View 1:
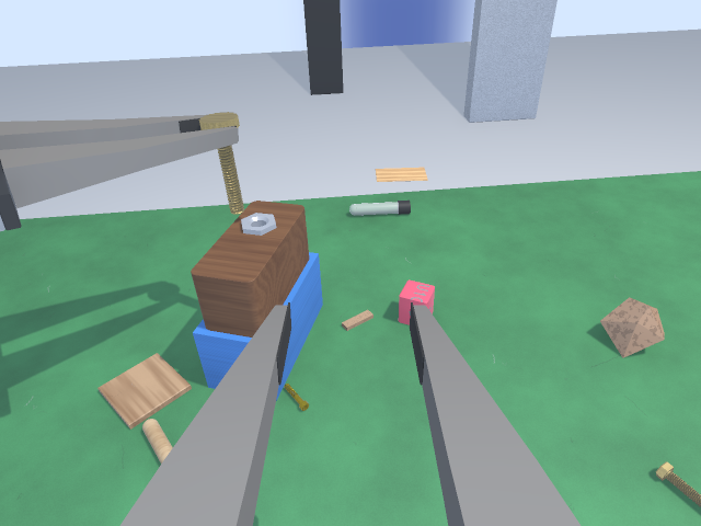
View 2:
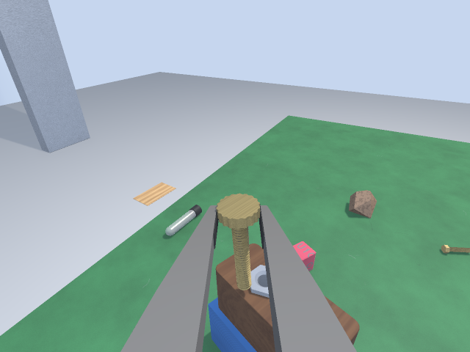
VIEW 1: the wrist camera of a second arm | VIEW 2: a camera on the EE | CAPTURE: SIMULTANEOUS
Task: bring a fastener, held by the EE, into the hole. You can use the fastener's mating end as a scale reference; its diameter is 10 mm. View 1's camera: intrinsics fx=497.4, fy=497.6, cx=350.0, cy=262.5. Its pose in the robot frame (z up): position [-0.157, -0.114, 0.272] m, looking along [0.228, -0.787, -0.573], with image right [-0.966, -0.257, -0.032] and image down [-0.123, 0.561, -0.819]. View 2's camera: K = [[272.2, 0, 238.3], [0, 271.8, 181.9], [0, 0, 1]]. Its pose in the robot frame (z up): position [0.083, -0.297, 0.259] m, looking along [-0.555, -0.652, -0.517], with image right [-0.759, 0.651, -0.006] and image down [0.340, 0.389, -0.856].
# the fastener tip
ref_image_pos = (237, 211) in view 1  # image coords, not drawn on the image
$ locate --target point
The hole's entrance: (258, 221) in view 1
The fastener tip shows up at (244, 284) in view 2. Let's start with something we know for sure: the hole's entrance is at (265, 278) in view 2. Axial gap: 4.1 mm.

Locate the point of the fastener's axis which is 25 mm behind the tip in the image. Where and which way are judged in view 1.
(230, 177)
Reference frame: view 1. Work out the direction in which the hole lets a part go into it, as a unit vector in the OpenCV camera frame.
[0.03, 0.82, 0.57]
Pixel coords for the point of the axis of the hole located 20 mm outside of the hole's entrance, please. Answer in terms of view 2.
(266, 258)
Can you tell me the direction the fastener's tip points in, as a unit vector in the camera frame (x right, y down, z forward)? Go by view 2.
[0.06, 0.85, 0.52]
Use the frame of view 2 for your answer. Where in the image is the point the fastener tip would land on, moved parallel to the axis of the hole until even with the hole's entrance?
(244, 288)
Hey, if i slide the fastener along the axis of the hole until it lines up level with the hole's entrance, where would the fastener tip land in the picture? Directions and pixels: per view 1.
(238, 216)
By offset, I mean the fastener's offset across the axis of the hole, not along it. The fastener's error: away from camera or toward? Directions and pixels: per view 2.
Toward the camera.
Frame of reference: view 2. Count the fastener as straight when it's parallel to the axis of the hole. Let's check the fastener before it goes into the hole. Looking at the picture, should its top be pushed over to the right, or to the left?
Right
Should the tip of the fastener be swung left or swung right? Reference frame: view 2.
It should be swung left.
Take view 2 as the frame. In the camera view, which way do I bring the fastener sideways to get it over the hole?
To the right
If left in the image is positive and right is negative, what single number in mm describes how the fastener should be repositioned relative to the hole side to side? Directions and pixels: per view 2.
-14.2 mm
